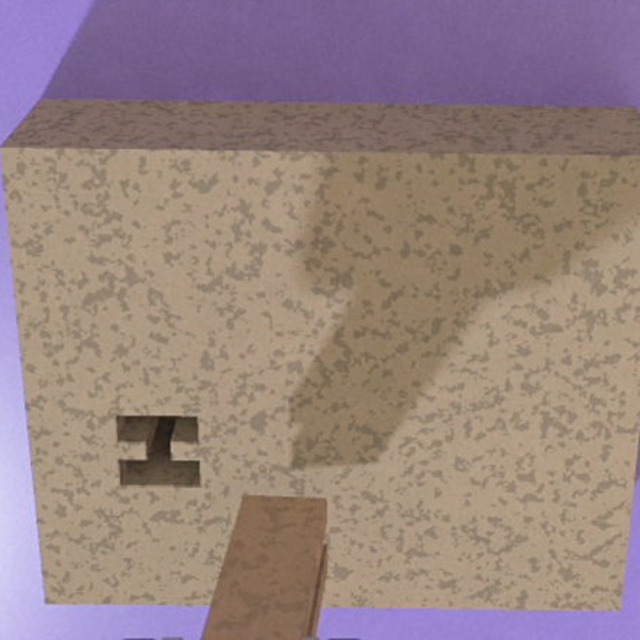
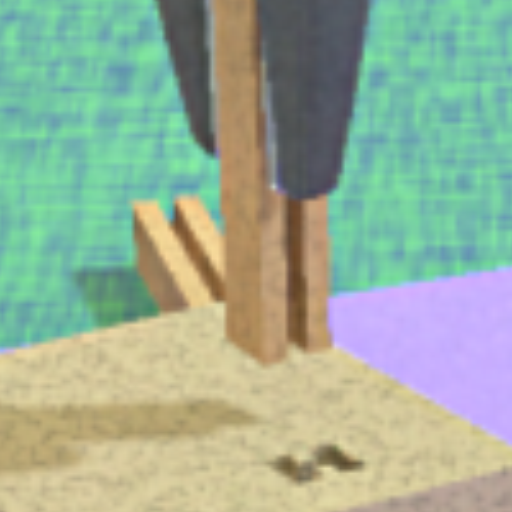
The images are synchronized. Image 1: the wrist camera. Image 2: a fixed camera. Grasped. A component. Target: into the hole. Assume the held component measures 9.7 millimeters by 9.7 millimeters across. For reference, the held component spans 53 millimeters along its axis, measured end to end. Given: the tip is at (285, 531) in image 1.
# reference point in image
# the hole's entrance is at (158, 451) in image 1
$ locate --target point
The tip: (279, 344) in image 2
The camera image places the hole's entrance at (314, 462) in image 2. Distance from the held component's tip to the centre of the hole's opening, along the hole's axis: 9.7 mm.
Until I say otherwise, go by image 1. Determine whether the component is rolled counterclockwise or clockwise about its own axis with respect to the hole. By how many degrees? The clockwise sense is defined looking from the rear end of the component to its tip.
Counterclockwise, 0.8°
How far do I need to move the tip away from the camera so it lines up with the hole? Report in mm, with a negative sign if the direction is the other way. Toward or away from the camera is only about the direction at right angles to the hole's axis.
-1.5
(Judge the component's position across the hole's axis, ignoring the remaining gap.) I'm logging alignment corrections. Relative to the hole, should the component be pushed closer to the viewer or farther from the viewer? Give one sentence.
It should be pushed closer to the viewer.
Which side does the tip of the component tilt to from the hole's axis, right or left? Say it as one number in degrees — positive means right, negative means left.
4.4
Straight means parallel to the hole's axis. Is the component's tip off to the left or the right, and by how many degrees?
The right, 4.4°
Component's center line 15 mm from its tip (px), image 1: (266, 614)
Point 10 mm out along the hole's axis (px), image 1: (145, 498)
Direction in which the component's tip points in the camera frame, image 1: [0.07, -0.36, 0.93]
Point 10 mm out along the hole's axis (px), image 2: (310, 386)
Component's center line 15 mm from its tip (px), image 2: (275, 233)
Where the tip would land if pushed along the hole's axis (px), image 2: (283, 416)
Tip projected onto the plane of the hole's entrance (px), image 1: (290, 485)
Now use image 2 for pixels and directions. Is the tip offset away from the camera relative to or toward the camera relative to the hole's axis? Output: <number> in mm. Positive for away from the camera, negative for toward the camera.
16.4
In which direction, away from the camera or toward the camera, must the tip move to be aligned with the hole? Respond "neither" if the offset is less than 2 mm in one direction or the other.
Toward
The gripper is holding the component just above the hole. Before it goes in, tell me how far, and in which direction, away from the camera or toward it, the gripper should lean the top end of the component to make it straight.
4.2 degrees, away from the camera
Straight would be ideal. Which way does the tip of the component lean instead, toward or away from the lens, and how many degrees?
Away from the lens, 4.2°
